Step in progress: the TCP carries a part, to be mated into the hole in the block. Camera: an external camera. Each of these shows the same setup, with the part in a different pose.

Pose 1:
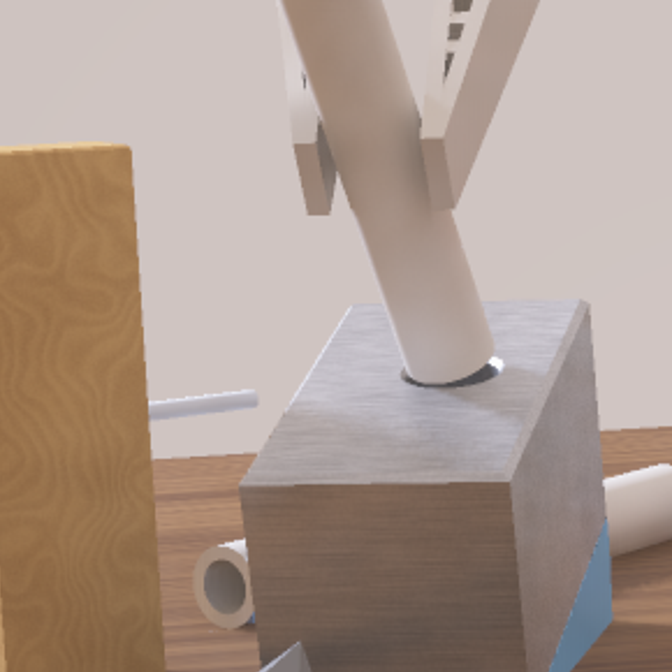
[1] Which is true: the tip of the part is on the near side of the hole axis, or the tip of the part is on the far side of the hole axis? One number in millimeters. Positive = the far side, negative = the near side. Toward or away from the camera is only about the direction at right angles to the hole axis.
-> 0.0

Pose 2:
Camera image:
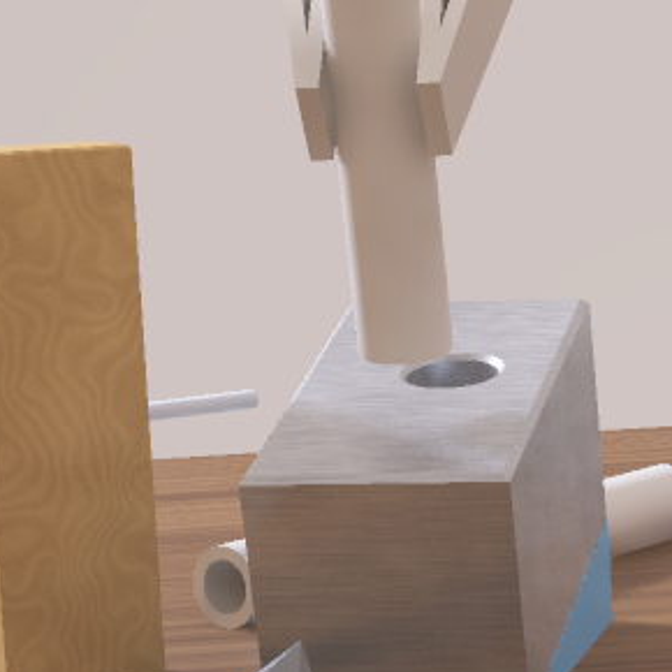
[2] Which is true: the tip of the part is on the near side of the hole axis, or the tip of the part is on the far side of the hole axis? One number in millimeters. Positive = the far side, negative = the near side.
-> -15.9

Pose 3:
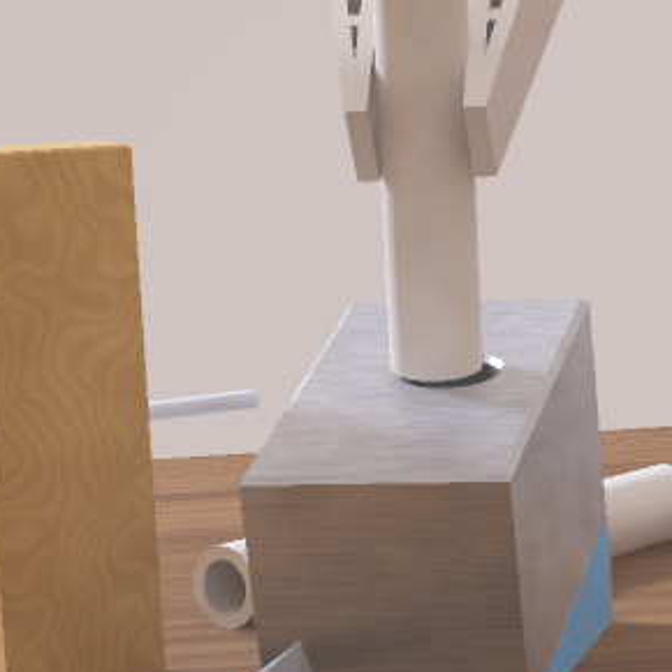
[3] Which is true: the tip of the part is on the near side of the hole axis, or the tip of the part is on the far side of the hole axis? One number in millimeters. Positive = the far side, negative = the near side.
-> 1.4

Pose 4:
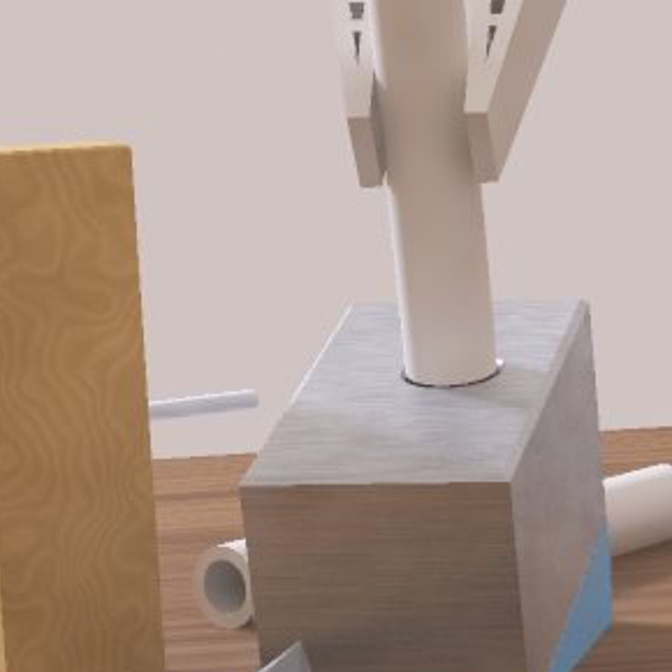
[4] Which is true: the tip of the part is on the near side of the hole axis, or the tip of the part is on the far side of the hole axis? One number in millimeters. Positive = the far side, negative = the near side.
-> 0.0

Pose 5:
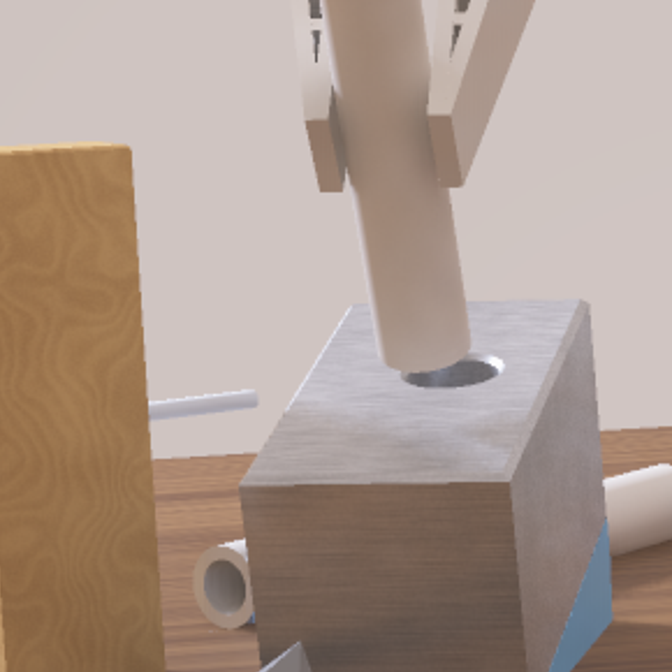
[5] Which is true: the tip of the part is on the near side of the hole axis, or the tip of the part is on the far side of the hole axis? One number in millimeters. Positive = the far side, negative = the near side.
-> -15.2

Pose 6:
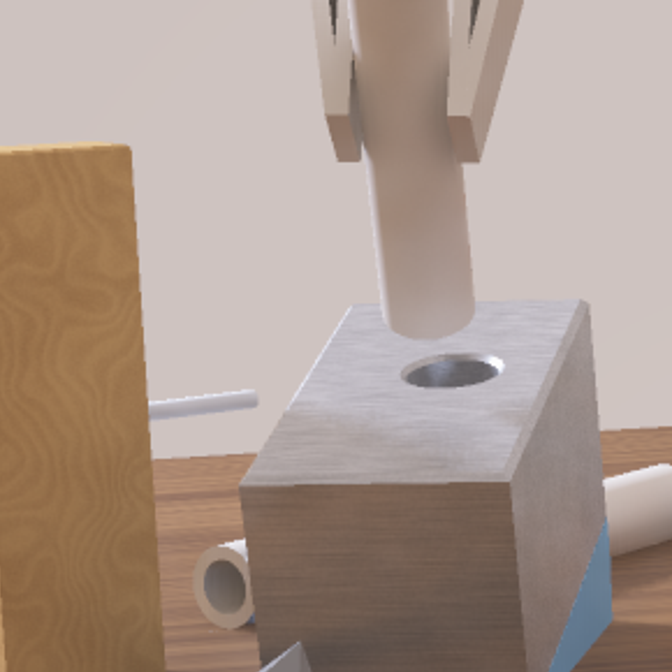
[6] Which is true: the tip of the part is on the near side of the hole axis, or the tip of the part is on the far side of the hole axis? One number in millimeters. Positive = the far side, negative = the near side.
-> -3.0

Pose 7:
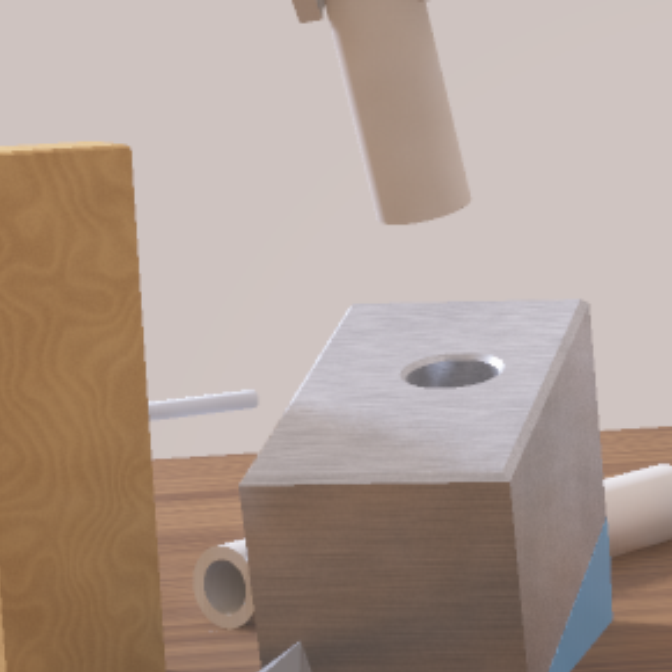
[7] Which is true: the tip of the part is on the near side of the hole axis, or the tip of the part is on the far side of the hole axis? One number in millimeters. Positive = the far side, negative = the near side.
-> -20.4

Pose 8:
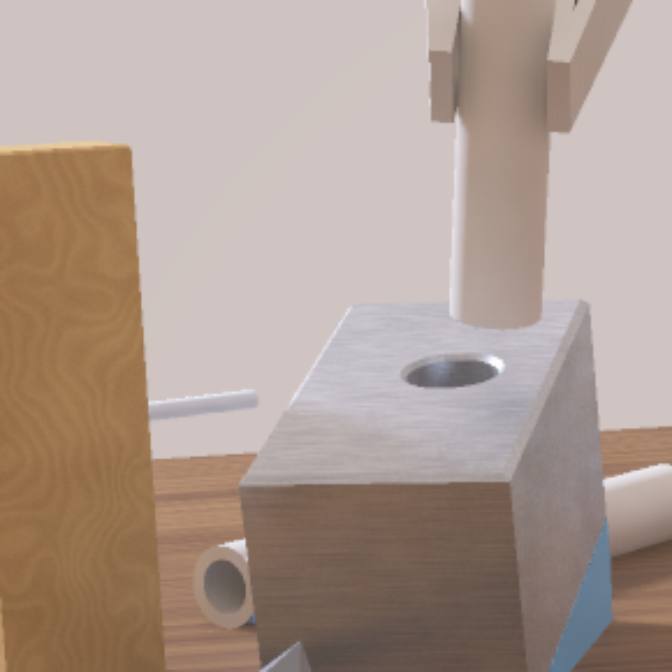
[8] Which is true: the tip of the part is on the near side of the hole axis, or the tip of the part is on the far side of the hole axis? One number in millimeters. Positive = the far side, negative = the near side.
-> 1.9
